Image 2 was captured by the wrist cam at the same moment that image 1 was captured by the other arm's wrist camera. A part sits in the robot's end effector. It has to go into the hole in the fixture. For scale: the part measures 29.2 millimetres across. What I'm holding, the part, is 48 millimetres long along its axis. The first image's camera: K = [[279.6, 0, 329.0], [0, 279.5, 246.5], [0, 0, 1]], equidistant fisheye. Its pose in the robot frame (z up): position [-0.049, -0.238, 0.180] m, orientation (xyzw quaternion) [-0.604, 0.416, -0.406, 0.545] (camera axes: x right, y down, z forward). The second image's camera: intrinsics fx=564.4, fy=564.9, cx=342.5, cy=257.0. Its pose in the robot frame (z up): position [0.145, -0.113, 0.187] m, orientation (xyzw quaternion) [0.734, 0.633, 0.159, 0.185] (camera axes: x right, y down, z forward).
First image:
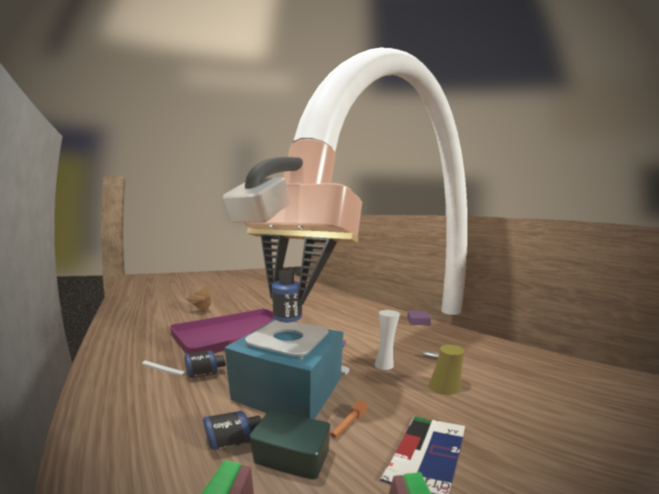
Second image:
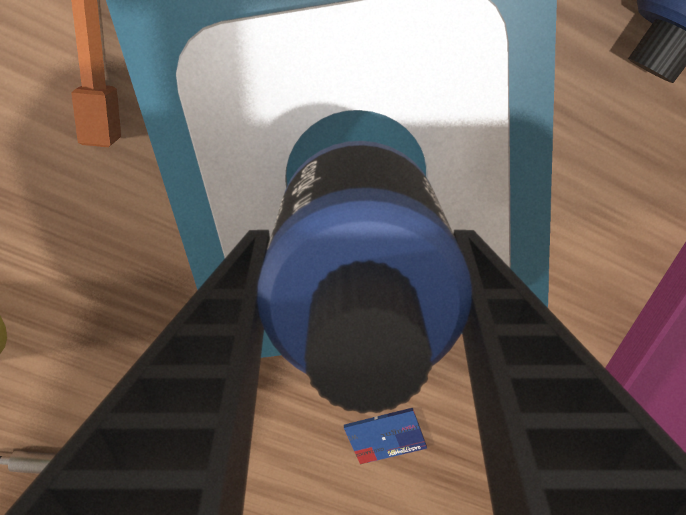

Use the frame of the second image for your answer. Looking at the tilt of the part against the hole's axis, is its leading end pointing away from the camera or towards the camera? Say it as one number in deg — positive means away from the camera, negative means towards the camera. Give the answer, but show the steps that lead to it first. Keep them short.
If it were straight, the part would be seen about 24° from end-on
It's seen about 21° from end-on
Its rear end leans 24 - 21 = 3° towards the camera, so its leading end points away from the camera
Final answer: +3
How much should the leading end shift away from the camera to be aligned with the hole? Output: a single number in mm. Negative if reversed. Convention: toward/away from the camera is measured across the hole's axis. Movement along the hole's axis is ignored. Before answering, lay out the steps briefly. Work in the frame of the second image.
The second image: leading end at x=358, y=214, hole at x=356, y=181
The first image: leading end at x=287, y=317, hole at x=287, y=334
Let g be the gap along the axis, d the offset away from the second image's camera, and s the offset to the right in the second image
s ≈ 0.0 mm
In the second image it looks 6.3 mm out along the axis: 0.35 g + 0.94 d = 6.3
In the first image it looks 17.2 mm out along the axis: 0.92 g + 0.33 d + 0.2 s = 17.2
Solving: g = 18.8 mm, d = -0.3 mm
Final answer: +0.3
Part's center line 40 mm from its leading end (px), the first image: x=286, y=279
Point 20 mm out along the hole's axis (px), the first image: x=287, y=316
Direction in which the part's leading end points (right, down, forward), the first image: [-0.01, 0.99, 0.13]
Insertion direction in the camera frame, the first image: [-0.04, 1.00, 0.08]
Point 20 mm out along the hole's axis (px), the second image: x=358, y=218
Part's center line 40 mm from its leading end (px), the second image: x=365, y=326
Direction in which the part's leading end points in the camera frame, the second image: [0.00, -0.42, 0.91]
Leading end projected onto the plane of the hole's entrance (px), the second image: x=356, y=179
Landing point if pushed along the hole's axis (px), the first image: x=287, y=334
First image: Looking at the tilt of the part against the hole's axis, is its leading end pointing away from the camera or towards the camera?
Away
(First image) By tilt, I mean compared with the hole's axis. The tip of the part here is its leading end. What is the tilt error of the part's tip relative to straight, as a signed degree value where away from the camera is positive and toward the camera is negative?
+3°
